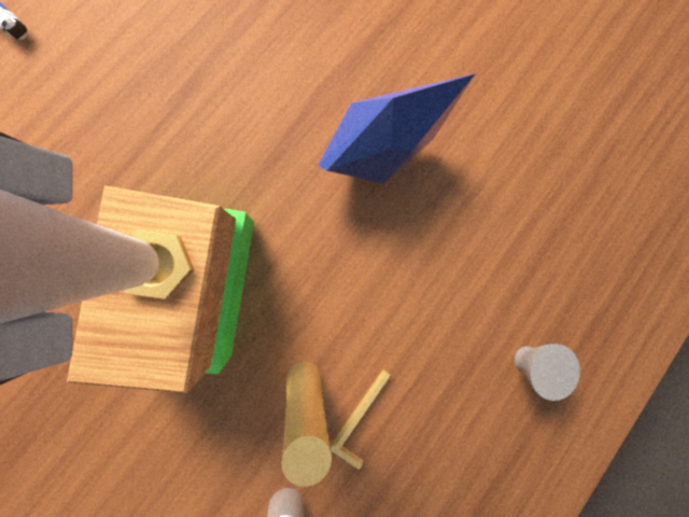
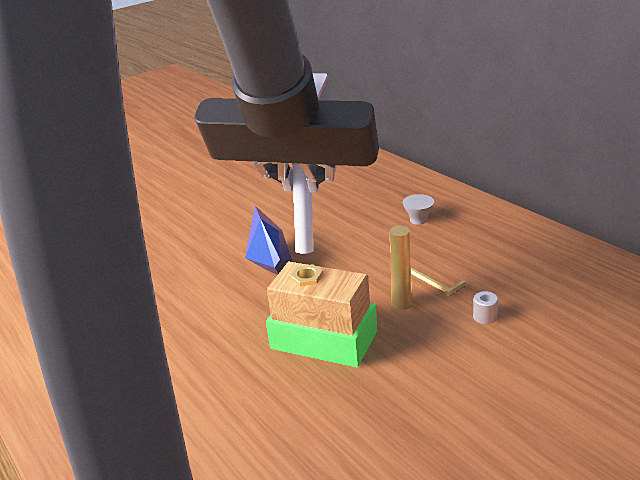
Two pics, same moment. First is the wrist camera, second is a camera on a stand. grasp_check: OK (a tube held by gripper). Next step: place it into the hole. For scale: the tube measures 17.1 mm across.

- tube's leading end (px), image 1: [130, 263]
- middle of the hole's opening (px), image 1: [151, 264]
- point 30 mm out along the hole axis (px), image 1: [106, 264]
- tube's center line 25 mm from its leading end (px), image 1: [108, 262]
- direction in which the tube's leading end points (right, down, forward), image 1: [-0.40, 0.02, 0.92]
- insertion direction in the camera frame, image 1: [-0.15, 0.02, 0.99]
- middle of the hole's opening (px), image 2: [306, 273]
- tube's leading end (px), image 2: [304, 250]
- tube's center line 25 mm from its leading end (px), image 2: [303, 225]
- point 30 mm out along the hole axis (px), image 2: [303, 246]
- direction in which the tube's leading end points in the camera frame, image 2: [0.03, 0.96, 0.29]
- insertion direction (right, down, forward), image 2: [0.09, 0.85, 0.52]
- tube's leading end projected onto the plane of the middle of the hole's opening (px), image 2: [307, 270]
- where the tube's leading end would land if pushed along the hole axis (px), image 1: [160, 263]
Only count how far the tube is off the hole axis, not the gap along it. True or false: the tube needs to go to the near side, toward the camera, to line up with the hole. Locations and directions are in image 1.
False
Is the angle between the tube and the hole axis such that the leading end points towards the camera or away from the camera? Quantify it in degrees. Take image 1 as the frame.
15.3° away
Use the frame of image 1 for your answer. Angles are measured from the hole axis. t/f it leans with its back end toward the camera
true
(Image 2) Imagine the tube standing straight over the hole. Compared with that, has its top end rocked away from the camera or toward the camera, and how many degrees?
Away from the camera, 14.6 degrees.
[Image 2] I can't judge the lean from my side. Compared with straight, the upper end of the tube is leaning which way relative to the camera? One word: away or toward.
away
